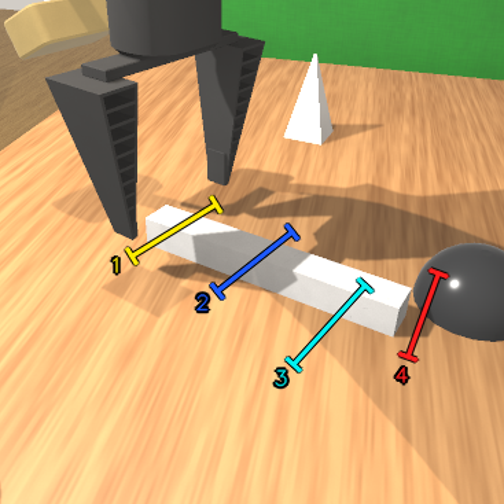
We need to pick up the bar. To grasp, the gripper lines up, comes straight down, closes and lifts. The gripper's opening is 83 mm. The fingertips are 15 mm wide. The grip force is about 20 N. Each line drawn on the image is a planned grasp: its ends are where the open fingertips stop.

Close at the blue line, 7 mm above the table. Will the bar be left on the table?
No.
